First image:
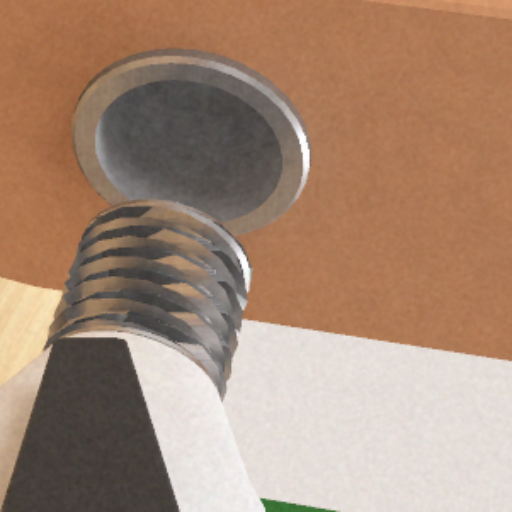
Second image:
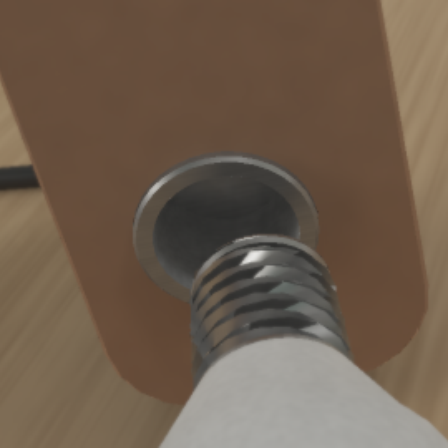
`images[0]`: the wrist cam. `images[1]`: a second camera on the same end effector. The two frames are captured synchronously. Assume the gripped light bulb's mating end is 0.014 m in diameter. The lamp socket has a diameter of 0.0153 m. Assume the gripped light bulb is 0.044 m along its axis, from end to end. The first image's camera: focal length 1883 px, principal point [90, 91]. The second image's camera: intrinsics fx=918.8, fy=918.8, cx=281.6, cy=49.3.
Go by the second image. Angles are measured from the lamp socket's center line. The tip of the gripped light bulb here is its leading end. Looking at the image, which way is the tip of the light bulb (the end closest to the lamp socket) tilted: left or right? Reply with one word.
left
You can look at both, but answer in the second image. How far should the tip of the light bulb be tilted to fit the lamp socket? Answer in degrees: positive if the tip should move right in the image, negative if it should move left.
+2°
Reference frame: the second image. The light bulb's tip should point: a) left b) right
b
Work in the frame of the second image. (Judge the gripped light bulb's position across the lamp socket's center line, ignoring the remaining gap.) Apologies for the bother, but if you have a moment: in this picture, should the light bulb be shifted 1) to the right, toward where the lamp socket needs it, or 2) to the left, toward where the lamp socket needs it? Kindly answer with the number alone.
2
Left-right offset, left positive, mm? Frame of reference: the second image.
-3.1 mm
